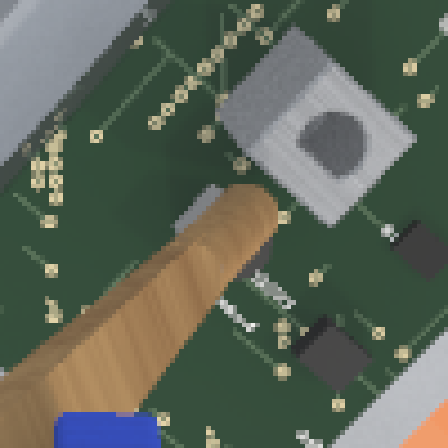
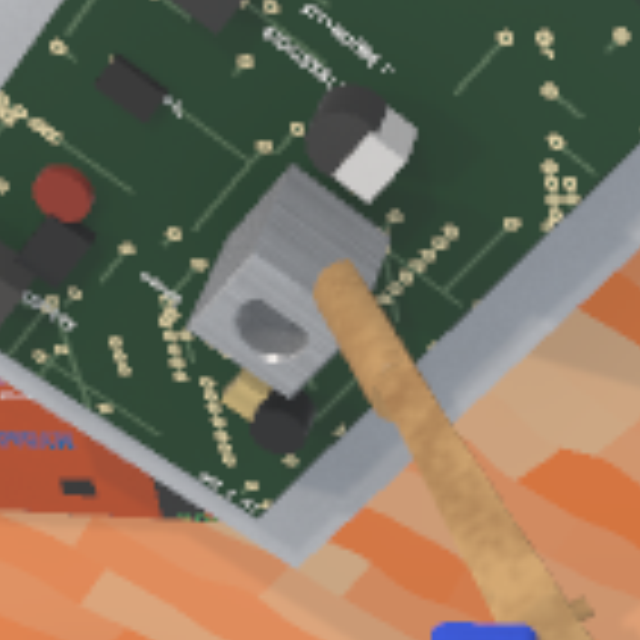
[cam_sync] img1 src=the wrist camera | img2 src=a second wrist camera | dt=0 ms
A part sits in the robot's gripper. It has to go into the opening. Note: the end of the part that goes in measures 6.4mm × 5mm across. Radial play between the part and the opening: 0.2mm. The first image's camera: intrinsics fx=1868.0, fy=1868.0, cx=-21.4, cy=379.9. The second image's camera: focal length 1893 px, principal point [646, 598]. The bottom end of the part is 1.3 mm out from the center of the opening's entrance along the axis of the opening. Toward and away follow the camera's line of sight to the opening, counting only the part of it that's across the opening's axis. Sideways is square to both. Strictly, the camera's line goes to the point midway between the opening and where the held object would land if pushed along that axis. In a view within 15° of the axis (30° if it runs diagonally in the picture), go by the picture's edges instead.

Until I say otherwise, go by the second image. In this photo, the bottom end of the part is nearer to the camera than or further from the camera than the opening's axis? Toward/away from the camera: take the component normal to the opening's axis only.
nearer
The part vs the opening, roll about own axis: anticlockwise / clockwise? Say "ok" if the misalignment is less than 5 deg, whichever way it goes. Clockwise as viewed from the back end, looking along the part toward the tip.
clockwise
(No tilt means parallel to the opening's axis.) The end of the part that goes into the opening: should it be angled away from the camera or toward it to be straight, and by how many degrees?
Toward the camera, 14°
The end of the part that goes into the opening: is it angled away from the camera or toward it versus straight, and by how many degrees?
Away from the camera, 14°
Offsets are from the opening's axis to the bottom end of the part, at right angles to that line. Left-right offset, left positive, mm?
-5.0 mm
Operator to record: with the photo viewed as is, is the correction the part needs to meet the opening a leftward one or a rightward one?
Leftward
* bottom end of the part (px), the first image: [248, 212]
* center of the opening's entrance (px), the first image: [332, 146]
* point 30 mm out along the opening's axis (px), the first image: [422, 244]
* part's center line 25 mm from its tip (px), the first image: [163, 301]
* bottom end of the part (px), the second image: [345, 288]
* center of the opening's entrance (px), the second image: [271, 330]
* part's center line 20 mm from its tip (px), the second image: [413, 403]
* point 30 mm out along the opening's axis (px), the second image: [187, 537]
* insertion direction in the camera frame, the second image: [0.09, -0.69, 0.72]
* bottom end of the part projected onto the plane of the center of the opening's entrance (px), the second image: [348, 280]
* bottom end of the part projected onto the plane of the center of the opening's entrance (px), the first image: [245, 208]
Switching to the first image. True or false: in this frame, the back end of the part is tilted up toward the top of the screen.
False
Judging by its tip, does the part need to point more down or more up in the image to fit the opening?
down
